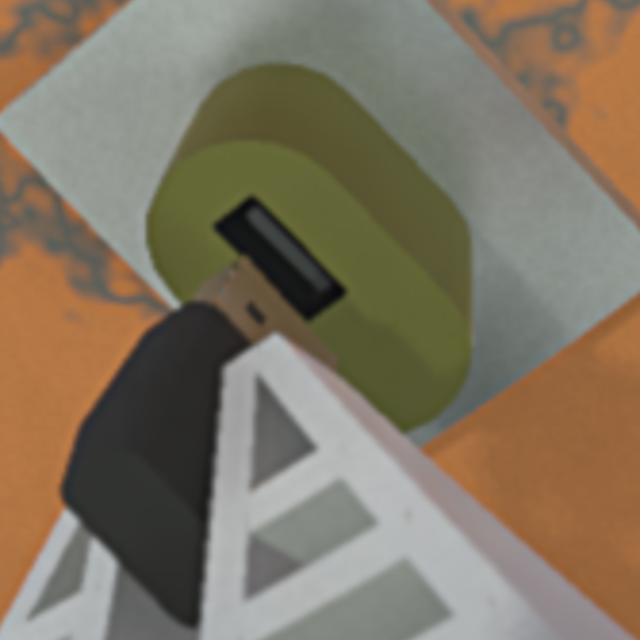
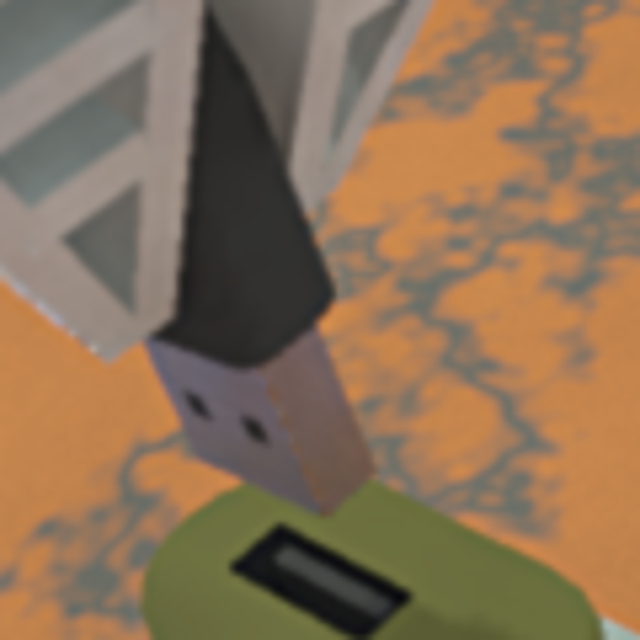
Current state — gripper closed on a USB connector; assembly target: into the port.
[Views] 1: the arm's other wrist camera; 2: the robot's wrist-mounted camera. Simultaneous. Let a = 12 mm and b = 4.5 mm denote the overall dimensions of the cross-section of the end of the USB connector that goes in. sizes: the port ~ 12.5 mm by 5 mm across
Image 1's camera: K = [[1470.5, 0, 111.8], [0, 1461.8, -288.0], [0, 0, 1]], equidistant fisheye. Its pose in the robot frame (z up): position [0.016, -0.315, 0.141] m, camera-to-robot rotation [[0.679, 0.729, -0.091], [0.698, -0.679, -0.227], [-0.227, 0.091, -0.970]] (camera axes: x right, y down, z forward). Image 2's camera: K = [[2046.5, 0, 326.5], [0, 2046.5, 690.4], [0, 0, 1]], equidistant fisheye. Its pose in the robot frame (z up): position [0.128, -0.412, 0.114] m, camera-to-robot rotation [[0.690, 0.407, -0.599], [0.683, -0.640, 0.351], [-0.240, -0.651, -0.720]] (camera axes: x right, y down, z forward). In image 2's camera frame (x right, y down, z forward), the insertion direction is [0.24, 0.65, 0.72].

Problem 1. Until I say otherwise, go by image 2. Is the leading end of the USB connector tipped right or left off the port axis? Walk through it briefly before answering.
Leading end at [286, 467]
10 mm back along its center line: [227, 335]
If it were straight, that would be at [240, 337]
The difference has a component of 11.7 px left
At about 18.0 px/mm, that's 11.7 / 18.0 = 0.6 mm
Its tail end leans asin(0.6 / 10) = 3° that way, so its leading end points right
Final answer: Right
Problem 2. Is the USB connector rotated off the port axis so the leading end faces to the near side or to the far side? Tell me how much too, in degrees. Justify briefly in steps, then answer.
If it were straight, the USB connector would be seen about 50° from end-on
It's seen about 54° from end-on
Its tail end leans 54 - 50 = 4° to the far side, so its leading end points to the near side
Final answer: 4° to the near side
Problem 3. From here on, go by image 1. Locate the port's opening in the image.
[280, 259]
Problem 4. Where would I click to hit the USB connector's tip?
[271, 322]
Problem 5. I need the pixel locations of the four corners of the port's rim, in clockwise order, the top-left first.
[209, 225], [252, 192], [350, 292], [307, 324]
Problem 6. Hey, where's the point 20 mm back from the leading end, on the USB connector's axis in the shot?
[209, 445]
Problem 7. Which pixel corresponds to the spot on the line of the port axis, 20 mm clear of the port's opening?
[246, 377]
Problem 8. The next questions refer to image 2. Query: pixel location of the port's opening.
[318, 581]
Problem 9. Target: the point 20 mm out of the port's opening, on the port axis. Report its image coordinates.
[231, 334]
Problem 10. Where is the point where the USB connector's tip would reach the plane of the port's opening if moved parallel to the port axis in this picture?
[328, 586]
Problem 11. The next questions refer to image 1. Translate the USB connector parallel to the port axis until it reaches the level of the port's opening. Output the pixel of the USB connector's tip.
[286, 266]
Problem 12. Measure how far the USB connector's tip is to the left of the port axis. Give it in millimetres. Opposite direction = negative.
-0.7
